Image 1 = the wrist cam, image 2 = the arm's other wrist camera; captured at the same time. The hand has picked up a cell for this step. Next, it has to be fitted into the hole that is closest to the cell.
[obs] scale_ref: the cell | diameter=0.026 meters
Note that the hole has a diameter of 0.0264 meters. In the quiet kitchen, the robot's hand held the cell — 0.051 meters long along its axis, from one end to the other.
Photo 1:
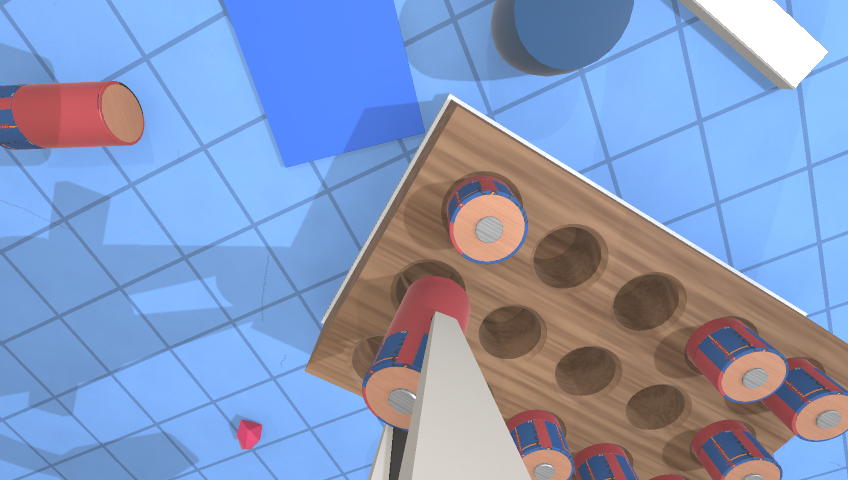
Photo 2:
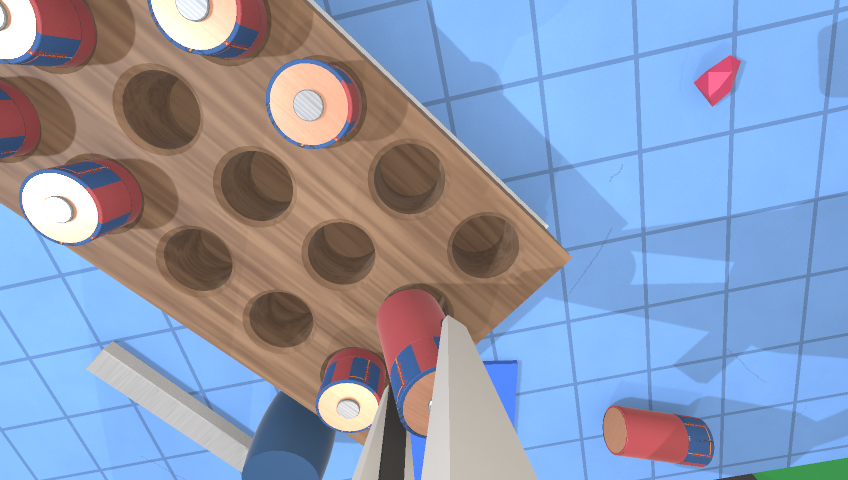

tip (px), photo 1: (437, 304)
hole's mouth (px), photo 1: (428, 293)
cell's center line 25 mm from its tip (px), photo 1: (423, 344)
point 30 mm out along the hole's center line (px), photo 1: (428, 337)
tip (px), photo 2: (408, 318)
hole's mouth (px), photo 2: (417, 316)
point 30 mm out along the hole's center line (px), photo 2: (416, 361)
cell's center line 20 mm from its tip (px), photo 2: (419, 346)
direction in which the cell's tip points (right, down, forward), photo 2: [-0.23, -0.32, 0.92]
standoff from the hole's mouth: 5 mm
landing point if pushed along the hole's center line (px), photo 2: (409, 311)
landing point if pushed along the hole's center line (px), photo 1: (437, 297)
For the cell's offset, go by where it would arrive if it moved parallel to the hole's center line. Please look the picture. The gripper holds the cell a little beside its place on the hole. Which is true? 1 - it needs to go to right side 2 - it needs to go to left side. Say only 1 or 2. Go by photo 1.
2
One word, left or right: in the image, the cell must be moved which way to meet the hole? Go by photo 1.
left
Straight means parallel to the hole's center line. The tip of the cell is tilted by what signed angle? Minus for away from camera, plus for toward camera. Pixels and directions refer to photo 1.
+3°
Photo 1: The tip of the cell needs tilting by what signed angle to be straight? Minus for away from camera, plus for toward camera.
-3°
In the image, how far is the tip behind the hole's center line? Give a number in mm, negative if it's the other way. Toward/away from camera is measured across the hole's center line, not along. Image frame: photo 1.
2
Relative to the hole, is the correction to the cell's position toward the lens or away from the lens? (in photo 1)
Toward the lens
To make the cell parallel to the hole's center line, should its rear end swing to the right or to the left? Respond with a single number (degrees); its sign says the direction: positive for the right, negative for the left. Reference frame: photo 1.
12
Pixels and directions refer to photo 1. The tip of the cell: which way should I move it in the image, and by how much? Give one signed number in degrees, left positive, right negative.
12°
